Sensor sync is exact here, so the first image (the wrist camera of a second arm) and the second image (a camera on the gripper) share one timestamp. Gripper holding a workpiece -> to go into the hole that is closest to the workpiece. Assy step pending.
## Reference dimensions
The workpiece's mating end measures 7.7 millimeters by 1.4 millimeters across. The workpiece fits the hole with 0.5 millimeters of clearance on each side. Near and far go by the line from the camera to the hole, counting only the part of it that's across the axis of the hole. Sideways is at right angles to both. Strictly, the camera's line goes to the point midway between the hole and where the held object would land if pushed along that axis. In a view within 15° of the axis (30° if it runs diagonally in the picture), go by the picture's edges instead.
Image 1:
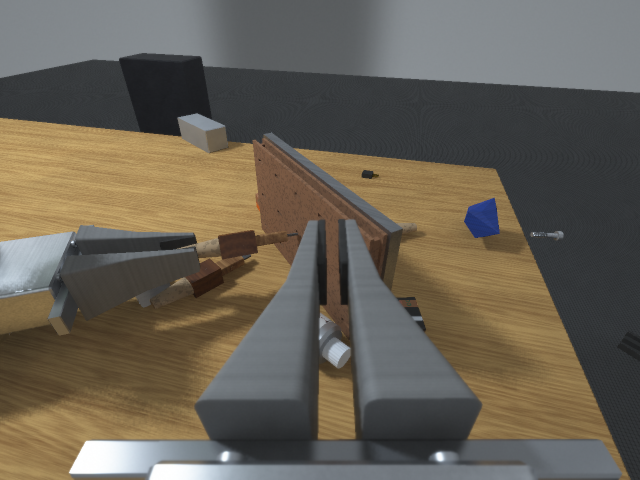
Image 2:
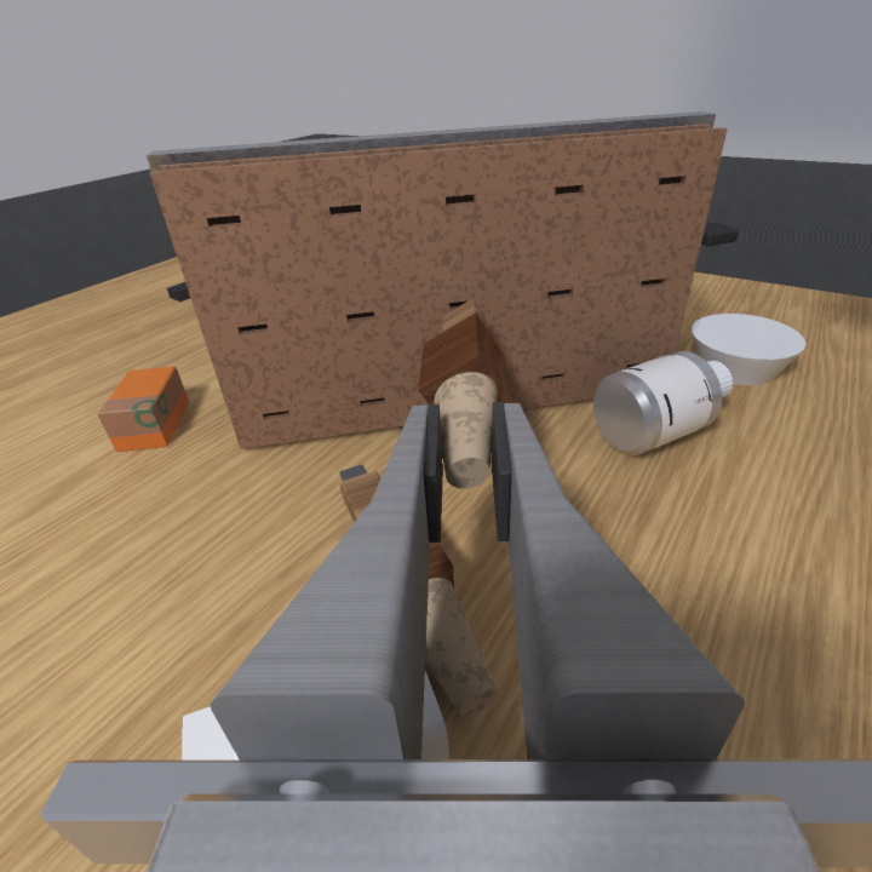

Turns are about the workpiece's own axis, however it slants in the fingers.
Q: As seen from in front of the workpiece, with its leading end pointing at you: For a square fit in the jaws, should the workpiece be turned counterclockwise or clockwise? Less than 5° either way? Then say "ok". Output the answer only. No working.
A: counterclockwise
